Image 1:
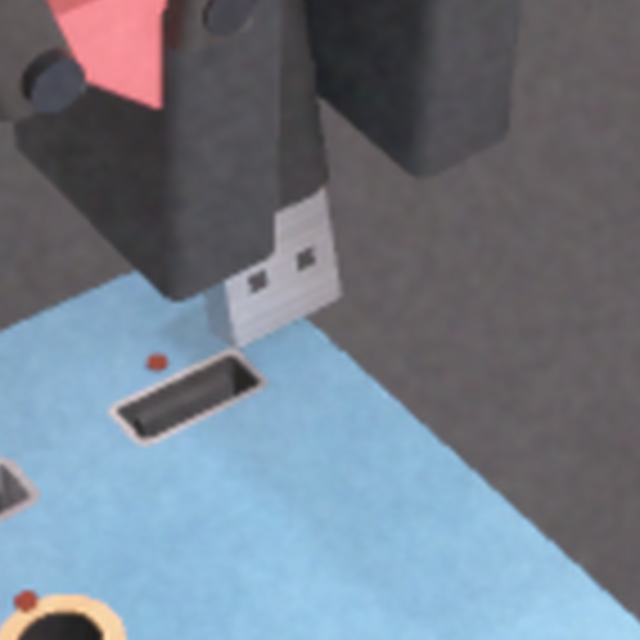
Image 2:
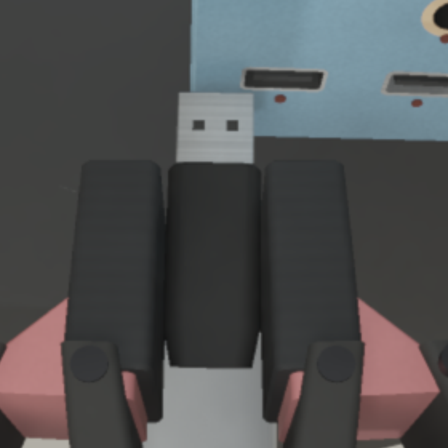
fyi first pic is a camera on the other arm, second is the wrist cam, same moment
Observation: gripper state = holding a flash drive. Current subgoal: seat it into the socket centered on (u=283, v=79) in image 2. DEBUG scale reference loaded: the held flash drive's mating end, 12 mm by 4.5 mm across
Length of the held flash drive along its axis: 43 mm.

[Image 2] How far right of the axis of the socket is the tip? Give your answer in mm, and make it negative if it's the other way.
-11.0
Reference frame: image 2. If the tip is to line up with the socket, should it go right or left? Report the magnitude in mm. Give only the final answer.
right, 11.0 mm
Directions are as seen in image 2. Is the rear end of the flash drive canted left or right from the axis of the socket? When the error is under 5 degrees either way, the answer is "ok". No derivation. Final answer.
ok
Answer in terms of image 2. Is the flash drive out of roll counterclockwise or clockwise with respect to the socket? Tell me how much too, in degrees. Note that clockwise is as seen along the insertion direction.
counterclockwise, 2 degrees
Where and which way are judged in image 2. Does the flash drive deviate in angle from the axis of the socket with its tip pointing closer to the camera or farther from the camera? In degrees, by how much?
closer, 12 degrees
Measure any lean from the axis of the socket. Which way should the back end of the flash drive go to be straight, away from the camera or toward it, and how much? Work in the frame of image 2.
Toward the camera, 12 degrees.
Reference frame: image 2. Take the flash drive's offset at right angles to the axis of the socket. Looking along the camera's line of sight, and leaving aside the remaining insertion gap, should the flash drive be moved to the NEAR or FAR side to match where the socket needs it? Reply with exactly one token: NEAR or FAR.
NEAR
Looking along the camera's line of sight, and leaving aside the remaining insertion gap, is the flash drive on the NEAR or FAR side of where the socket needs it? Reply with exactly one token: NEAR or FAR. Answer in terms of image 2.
FAR
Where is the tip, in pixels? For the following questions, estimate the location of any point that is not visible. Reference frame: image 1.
(276, 316)
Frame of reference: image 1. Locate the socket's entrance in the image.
(189, 396)
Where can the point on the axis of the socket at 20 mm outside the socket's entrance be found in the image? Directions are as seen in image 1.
(177, 220)
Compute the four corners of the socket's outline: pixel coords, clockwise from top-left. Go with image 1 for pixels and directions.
(113, 410), (232, 353), (263, 383), (144, 442)
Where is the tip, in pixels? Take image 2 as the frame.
(216, 97)
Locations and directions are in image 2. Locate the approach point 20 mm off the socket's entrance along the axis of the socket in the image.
(289, 189)
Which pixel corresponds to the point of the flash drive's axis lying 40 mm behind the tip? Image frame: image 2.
(211, 348)
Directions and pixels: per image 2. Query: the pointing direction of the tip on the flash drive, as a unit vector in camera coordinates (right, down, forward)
[0.02, -0.95, 0.32]
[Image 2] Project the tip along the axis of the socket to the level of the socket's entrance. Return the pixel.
(216, 84)
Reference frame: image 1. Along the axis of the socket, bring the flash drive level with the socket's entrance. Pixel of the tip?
(277, 337)
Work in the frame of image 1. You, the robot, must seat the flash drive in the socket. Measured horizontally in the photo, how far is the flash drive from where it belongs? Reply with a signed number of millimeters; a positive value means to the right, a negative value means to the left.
+8.3 mm
